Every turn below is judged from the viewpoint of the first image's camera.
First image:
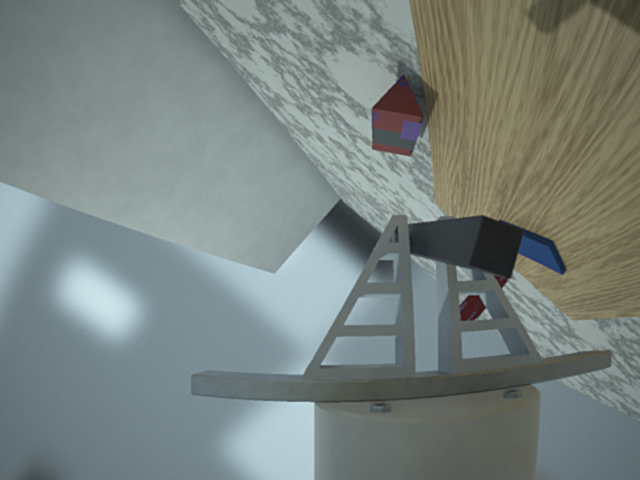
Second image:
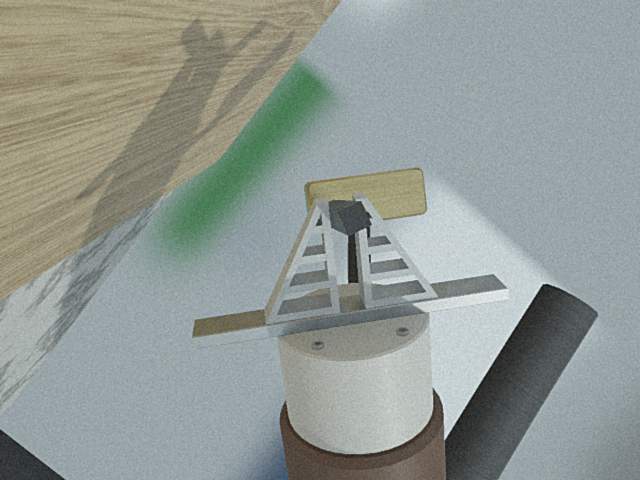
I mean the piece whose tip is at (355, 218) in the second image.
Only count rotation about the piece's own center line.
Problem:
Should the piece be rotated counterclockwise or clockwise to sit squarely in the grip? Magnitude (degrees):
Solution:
Counterclockwise, 17.2°
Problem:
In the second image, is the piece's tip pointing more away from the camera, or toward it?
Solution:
Toward
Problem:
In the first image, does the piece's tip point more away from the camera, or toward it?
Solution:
Away
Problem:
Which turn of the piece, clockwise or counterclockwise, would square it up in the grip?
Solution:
Counterclockwise
